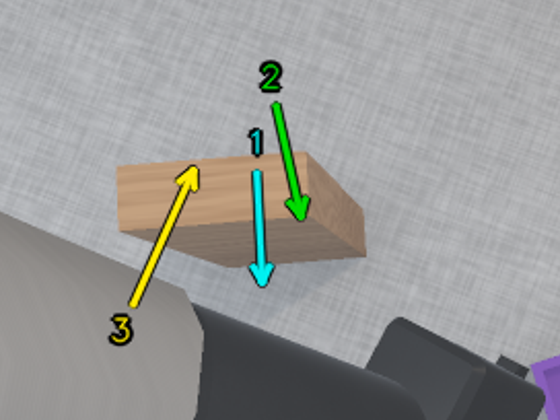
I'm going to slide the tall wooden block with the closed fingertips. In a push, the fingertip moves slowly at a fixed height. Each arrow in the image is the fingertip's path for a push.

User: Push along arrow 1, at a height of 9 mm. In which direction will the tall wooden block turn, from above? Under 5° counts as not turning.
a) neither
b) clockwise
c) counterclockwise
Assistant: c
